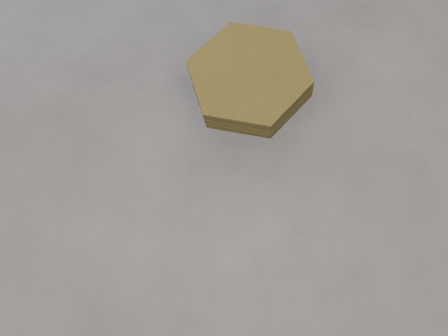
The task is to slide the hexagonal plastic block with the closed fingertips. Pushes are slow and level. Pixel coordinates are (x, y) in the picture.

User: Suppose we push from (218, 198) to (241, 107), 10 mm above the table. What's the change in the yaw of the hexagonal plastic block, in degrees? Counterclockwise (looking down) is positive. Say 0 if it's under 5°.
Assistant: 0
